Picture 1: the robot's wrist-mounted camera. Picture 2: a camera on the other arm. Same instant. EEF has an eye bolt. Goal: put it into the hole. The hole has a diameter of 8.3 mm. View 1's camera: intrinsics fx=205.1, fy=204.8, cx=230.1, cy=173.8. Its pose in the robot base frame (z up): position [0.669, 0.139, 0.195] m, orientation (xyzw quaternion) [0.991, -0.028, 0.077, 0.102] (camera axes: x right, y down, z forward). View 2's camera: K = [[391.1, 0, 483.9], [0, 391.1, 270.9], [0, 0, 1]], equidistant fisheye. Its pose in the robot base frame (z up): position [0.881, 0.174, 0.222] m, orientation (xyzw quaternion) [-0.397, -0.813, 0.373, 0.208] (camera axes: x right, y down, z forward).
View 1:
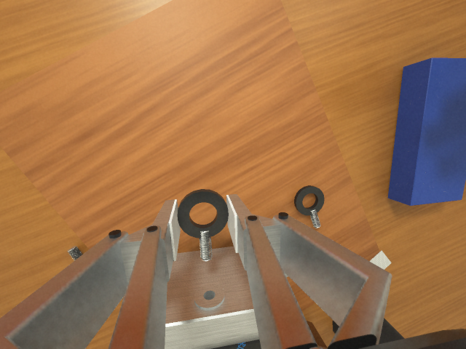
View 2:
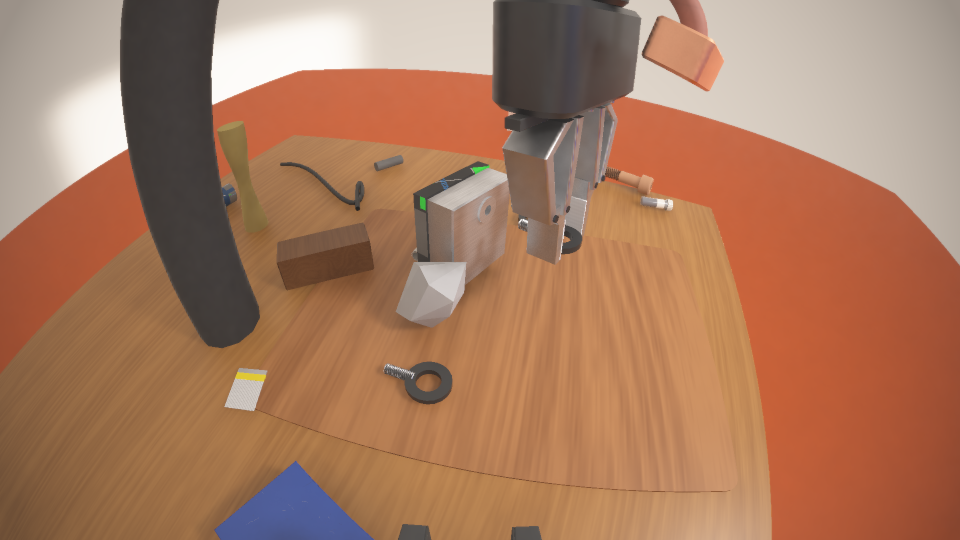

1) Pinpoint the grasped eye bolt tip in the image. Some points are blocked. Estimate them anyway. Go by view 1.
[206, 257]

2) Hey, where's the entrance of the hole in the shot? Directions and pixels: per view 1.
[209, 295]

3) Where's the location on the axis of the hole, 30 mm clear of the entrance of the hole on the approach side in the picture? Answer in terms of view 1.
[206, 256]

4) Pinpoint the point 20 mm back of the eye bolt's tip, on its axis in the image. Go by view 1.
[204, 231]

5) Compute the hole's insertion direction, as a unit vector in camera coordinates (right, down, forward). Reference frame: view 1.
[0.04, 0.98, 0.21]

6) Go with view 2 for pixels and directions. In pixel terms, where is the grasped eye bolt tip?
[520, 223]

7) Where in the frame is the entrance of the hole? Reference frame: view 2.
[488, 210]

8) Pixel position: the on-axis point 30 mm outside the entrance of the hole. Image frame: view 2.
[521, 224]

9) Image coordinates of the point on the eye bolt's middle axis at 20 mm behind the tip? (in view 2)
[544, 232]

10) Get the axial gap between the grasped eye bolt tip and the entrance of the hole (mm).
29.5 mm

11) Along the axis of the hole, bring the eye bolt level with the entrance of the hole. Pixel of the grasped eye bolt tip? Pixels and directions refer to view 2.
[488, 210]

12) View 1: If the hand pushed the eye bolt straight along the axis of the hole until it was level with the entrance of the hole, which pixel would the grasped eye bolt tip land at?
[209, 295]
